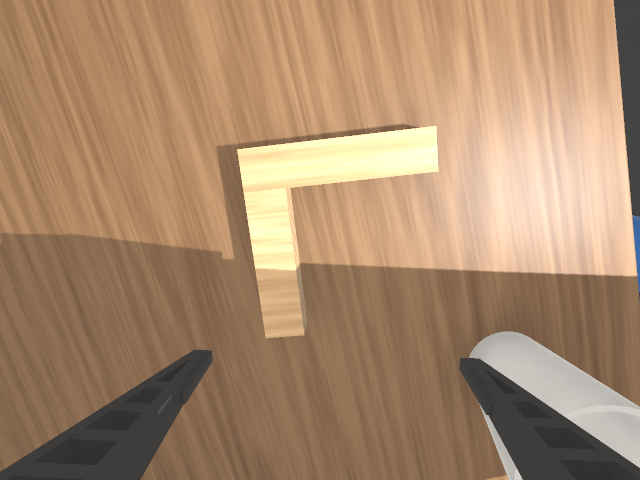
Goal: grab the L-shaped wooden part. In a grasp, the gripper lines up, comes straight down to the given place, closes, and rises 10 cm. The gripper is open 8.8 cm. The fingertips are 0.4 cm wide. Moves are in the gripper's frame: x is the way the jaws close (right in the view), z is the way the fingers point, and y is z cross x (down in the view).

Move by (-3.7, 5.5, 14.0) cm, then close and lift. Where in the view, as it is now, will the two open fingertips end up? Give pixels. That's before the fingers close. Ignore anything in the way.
(229, 326) and (343, 329)

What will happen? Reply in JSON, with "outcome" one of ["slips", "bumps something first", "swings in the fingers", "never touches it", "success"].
{"outcome": "success"}
